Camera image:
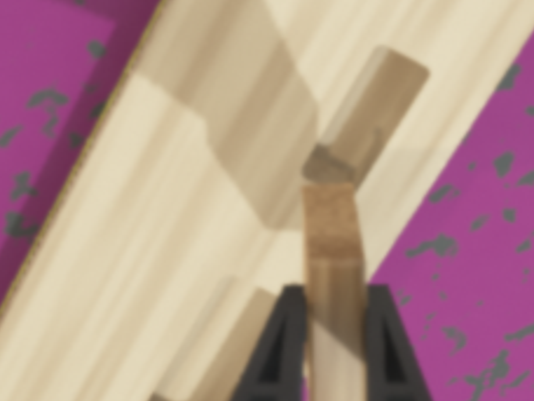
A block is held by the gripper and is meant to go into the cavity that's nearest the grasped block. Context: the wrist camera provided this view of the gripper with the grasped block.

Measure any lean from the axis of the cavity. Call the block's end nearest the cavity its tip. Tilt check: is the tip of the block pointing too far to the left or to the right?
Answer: left

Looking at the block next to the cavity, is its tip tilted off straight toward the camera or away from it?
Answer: Its tip is tilted off away from the camera.

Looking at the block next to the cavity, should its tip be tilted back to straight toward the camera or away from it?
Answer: Its tip should be tilted back toward the camera.

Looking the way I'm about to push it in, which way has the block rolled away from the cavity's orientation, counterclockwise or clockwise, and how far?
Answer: Counterclockwise, 29°.

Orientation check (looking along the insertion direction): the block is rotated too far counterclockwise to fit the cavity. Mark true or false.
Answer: True

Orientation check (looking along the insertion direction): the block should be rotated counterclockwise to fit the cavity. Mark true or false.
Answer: False

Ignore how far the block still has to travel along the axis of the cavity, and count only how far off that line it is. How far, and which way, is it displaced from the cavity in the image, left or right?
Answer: 5.2 mm left

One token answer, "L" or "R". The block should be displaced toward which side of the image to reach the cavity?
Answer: R

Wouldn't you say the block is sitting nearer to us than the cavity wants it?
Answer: No

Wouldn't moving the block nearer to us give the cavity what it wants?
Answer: Yes
